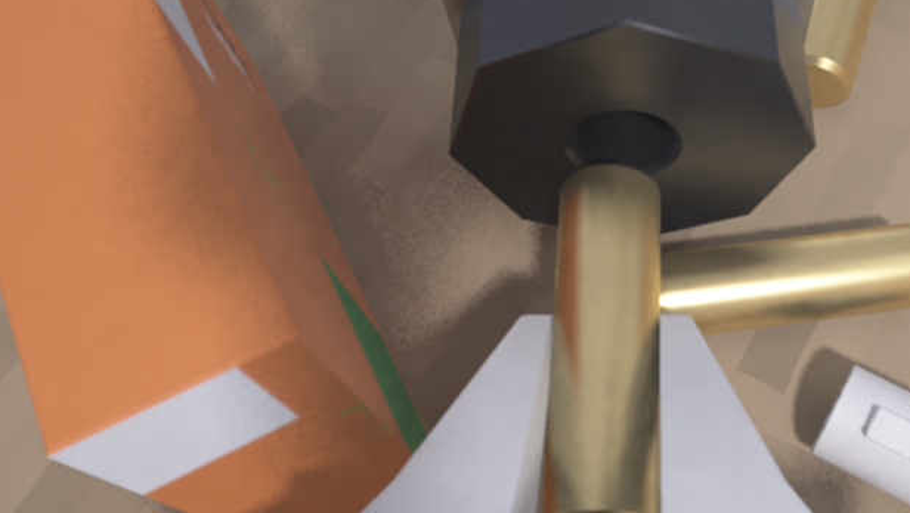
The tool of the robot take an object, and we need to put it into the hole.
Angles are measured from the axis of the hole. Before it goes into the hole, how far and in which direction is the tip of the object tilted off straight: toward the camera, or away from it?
2° away from the camera
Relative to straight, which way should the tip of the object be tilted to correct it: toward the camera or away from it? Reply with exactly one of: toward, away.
toward
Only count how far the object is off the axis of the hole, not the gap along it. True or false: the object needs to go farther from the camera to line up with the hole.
False
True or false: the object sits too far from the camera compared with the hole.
True
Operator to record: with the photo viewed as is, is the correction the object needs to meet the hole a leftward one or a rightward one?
Rightward
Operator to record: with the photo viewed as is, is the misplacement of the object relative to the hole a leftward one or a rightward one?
Leftward
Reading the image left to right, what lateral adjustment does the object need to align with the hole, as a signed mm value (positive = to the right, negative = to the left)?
+2.4 mm
